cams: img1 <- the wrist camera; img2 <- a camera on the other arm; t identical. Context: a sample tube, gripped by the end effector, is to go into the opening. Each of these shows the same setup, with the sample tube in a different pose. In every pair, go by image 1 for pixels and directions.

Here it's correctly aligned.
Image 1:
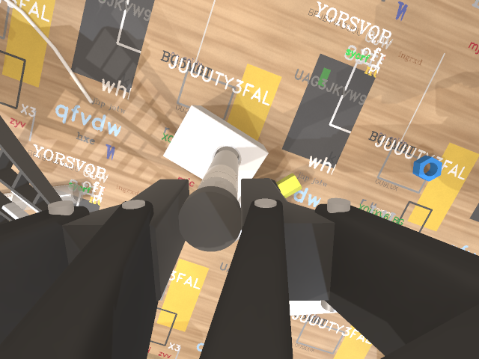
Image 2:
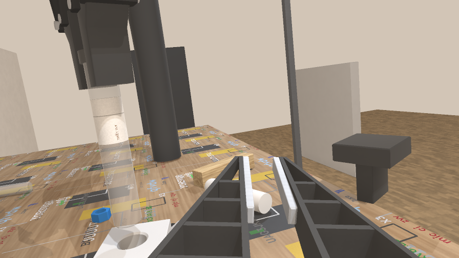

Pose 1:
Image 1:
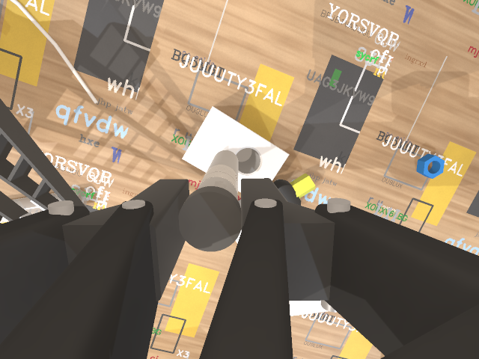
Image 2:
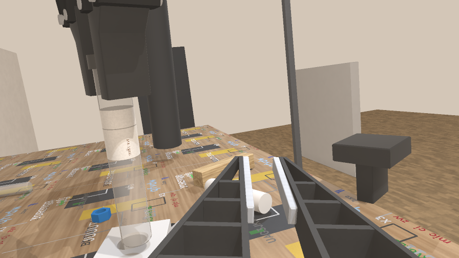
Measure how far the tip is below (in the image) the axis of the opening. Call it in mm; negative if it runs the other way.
-1
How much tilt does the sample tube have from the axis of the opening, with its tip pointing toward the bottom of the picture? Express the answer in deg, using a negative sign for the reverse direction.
0
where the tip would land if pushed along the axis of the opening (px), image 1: (225, 160)
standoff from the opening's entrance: 6 mm
